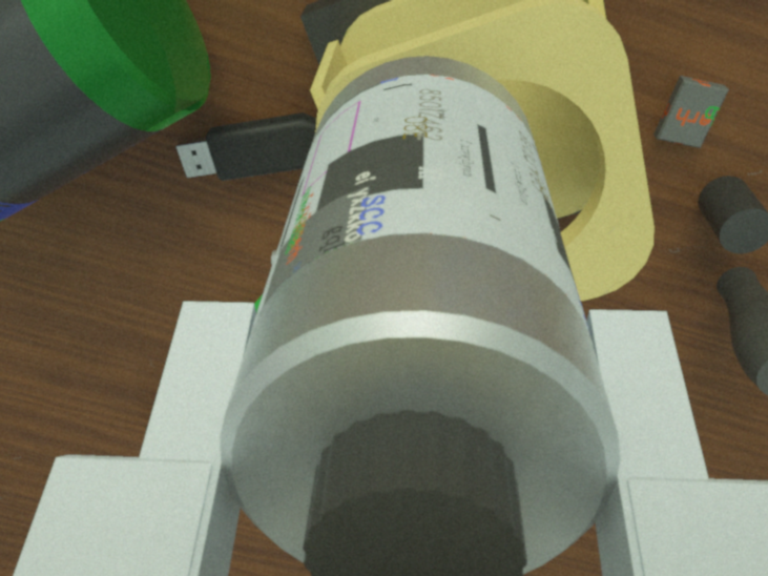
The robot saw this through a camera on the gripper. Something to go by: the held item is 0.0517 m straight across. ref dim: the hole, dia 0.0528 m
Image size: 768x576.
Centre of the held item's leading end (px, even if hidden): [421, 164]
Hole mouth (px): [497, 183]
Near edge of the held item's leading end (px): [410, 63]
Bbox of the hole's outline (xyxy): [393, 79, 605, 271]
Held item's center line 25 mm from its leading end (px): [420, 215]
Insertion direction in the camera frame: [0.08, -0.59, 0.81]
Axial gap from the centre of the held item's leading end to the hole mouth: 0.0106 m
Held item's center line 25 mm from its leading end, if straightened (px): [420, 215]
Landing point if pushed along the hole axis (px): [422, 146]
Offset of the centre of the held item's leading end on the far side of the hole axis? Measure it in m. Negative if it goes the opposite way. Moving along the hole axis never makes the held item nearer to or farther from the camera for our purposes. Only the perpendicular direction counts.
-0.0120
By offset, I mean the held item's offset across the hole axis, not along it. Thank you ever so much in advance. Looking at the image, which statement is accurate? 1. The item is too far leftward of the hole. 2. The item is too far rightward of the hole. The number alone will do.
1
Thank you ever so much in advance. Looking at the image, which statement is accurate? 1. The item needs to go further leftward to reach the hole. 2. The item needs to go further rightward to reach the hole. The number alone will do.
2
